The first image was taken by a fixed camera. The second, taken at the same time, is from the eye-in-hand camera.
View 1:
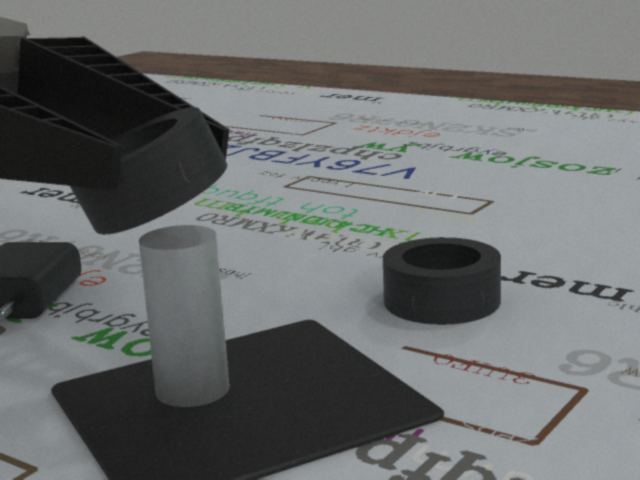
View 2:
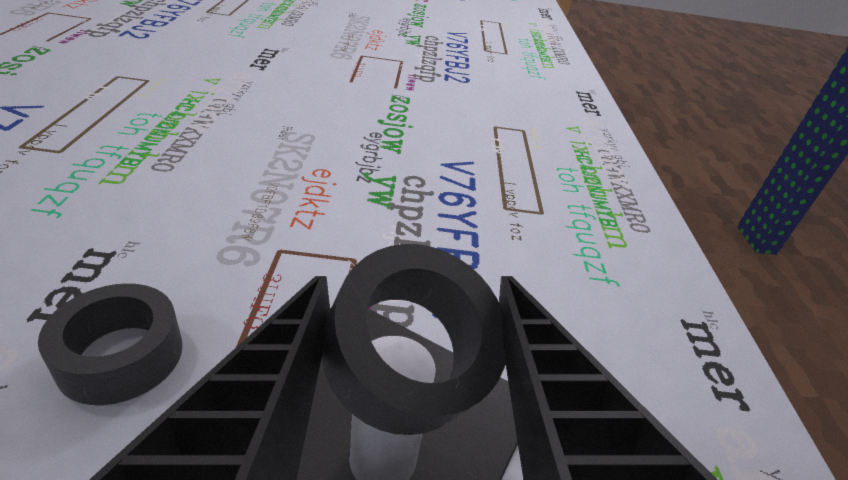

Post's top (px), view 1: [177, 236]
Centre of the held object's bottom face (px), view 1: [161, 196]
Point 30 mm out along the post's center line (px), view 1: [168, 148]
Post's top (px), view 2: [395, 366]
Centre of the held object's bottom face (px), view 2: [402, 349]
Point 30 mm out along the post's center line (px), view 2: [404, 299]
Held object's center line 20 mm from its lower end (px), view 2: [425, 322]
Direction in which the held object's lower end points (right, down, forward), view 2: [-0.34, 0.52, 0.79]
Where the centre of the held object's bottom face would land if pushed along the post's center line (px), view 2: [398, 378]
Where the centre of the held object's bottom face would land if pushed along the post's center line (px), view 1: [165, 236]
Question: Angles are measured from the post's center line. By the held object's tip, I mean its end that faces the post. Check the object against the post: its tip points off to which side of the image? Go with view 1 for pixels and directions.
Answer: Right
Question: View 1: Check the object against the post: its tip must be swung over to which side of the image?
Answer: Left
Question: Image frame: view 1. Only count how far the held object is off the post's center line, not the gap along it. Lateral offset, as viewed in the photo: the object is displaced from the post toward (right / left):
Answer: Left
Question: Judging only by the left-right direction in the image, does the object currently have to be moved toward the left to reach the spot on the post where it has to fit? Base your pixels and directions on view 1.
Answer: No
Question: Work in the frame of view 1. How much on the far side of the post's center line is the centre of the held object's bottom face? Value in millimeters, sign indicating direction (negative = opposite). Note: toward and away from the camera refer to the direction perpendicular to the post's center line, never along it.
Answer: 1.9
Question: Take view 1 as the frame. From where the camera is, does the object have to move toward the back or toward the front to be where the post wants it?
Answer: front
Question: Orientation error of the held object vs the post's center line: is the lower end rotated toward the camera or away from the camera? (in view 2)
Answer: Away
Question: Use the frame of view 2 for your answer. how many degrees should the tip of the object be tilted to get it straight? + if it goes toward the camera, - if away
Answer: +17°
